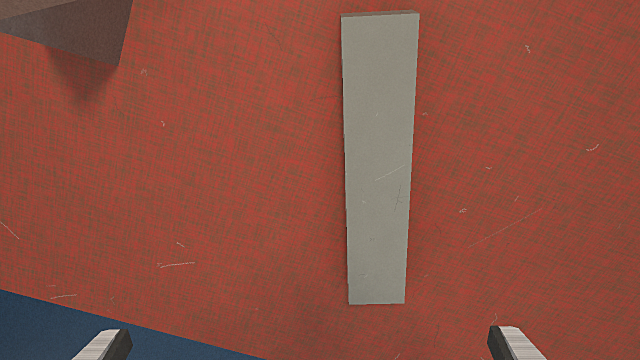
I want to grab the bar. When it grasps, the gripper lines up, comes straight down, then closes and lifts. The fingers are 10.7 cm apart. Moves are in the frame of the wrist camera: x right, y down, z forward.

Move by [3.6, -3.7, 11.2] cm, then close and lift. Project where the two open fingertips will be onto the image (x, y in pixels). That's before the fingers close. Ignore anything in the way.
[281, 198] and [470, 194]

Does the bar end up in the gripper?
No.
